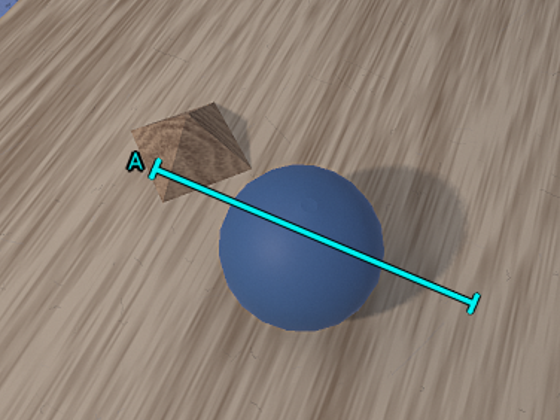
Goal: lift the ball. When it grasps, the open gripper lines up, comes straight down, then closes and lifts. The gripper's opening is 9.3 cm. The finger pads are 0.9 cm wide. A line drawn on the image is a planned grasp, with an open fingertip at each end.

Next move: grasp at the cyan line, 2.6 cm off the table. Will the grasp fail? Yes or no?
No
